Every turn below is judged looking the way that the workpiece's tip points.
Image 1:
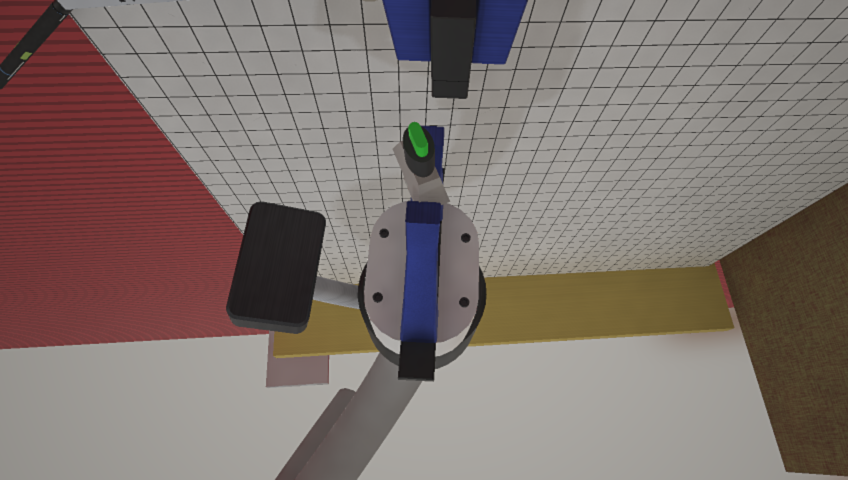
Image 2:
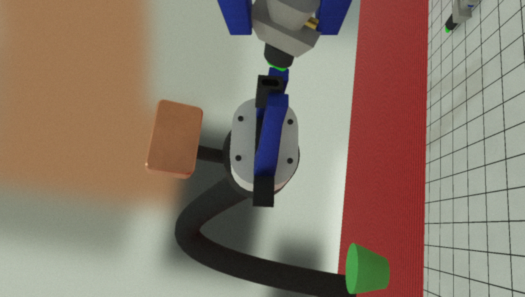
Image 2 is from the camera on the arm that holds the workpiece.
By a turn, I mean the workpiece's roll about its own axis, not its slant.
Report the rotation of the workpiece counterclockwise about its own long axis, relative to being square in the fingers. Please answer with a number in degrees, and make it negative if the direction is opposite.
-25
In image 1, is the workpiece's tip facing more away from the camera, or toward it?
toward
